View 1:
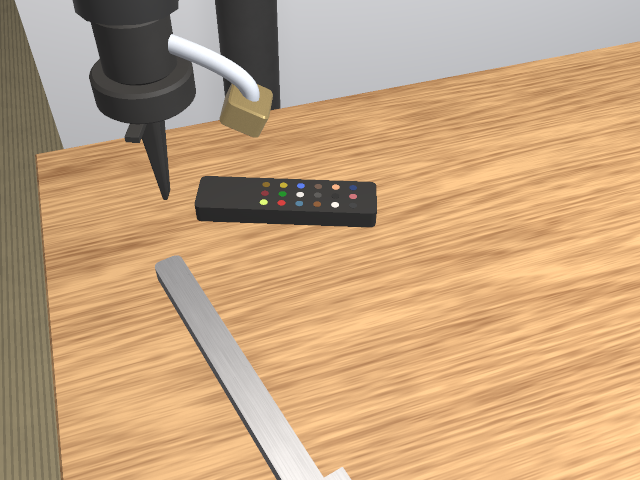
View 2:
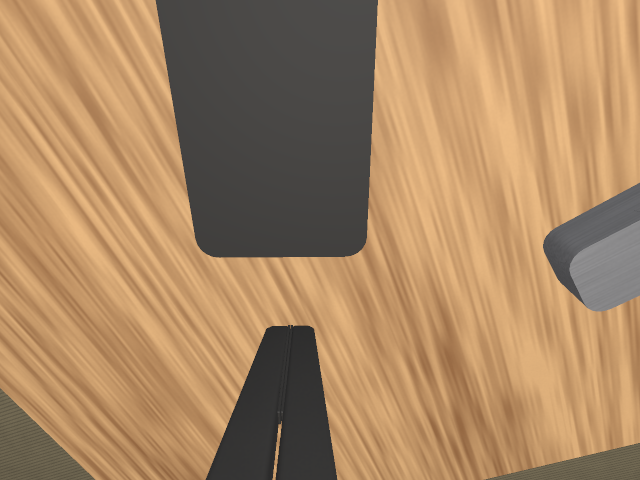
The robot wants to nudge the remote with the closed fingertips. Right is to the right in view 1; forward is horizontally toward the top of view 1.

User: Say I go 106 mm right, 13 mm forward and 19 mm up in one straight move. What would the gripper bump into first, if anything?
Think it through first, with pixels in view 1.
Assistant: Path of the gripper's tip: [166, 195] to [282, 171]
Height above the table: 10 mm to 29 mm
After 28 mm, a finger hits the remote at [198, 188].
Answer: The remote
